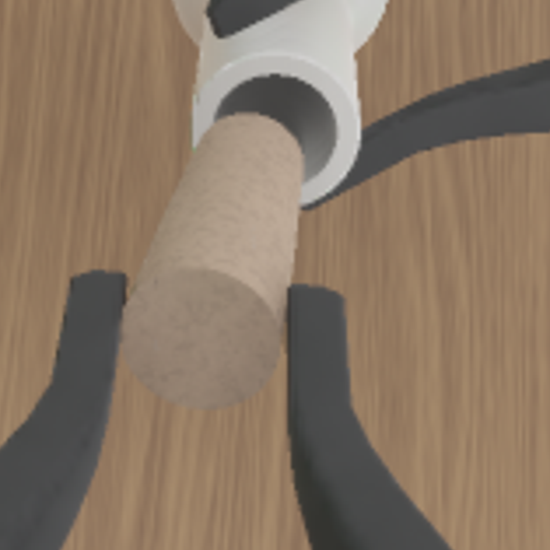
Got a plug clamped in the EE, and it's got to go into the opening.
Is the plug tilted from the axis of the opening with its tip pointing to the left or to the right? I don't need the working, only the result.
Right

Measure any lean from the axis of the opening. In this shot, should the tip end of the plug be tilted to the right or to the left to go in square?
It should be tilted to the left.

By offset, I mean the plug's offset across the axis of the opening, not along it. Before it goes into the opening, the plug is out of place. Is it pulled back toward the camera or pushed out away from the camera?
Pushed out

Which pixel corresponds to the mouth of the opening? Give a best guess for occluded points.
(274, 133)

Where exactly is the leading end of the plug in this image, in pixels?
(248, 164)

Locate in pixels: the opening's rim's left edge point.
(211, 130)

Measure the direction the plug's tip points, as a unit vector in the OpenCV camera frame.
[0.19, -0.41, 0.89]

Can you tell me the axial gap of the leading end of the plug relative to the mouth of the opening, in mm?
6

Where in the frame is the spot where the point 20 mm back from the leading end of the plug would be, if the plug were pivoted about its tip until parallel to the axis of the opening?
(243, 242)

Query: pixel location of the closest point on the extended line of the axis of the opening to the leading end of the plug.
(273, 151)

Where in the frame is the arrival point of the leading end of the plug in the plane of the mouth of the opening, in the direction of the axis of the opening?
(249, 145)
